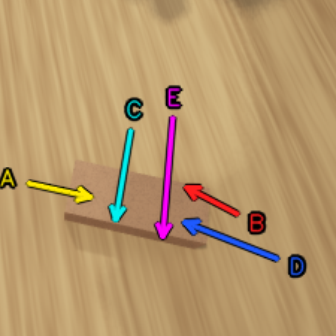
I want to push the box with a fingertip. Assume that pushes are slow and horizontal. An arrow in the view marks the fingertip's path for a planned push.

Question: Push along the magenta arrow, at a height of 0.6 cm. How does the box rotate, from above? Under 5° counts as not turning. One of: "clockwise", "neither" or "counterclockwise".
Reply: clockwise
